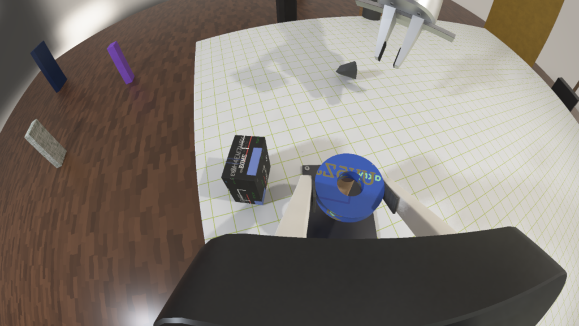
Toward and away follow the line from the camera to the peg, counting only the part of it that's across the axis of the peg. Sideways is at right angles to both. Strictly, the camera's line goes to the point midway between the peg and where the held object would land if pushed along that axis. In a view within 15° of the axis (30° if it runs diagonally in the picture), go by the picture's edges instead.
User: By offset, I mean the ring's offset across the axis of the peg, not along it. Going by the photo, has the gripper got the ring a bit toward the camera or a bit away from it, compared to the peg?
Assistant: A bit toward the camera, 19.5 mm.
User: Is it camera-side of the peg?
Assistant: Yes.
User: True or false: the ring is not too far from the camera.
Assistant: True
